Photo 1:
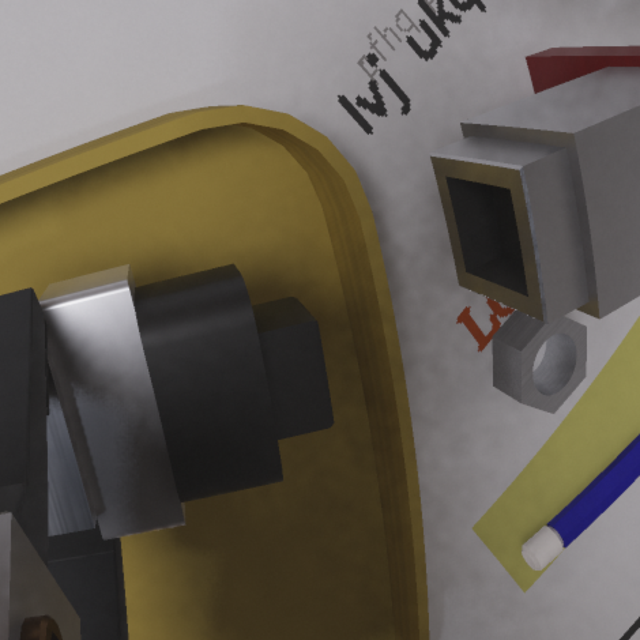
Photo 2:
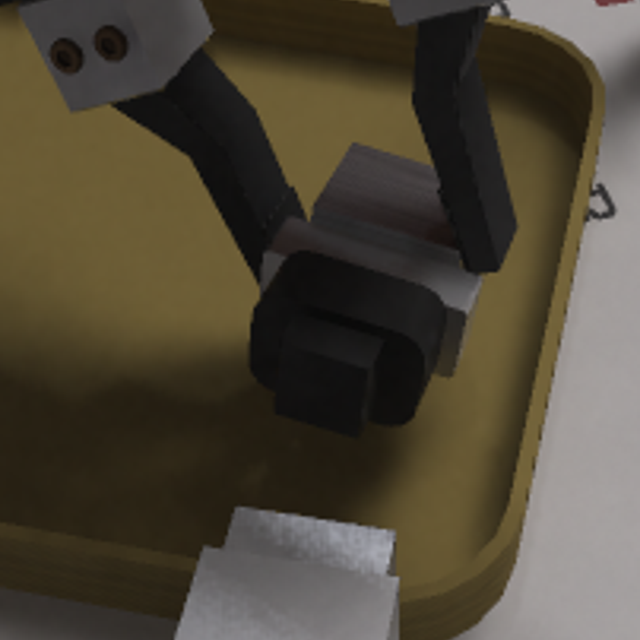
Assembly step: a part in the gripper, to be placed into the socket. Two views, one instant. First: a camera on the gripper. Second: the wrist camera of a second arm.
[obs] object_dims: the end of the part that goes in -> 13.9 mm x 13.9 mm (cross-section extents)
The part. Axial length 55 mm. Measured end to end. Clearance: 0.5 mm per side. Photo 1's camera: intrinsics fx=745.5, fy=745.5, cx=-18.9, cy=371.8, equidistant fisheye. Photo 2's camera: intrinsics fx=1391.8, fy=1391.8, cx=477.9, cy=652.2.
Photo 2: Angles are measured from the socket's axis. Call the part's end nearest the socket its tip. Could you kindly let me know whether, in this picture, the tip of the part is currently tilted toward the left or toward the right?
The tip is tilted toward the left.

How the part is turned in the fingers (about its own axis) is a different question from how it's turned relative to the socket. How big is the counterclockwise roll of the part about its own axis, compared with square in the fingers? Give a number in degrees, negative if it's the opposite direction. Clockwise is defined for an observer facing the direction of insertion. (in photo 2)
30

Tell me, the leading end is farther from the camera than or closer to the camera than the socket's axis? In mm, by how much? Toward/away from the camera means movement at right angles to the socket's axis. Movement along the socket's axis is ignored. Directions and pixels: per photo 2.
1.7 mm farther

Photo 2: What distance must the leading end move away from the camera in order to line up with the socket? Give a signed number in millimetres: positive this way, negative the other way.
-1.7

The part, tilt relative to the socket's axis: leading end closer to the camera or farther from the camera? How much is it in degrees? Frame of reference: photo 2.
11° closer

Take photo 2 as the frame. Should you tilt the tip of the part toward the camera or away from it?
away
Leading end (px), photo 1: (315, 357)
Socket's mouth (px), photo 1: (486, 233)
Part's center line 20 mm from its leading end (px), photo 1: (168, 391)
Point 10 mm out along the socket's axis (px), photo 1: (432, 258)
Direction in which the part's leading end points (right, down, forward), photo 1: [0.93, -0.22, -0.29]
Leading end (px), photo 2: (320, 392)
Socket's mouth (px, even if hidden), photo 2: (319, 562)
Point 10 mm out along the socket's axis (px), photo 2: (334, 504)
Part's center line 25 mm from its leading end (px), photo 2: (366, 303)
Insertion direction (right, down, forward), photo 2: [-0.15, 0.85, -0.51]
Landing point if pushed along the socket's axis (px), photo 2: (274, 556)
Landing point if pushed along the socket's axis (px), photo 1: (492, 275)
